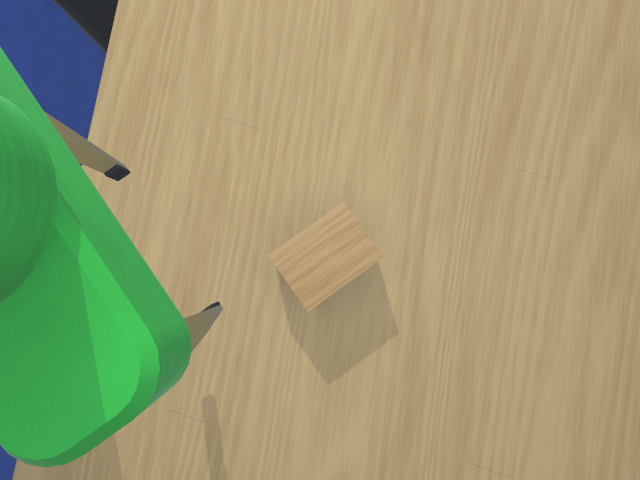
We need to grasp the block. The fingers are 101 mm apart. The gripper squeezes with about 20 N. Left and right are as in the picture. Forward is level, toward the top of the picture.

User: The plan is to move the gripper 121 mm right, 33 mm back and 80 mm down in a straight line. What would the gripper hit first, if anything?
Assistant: The block
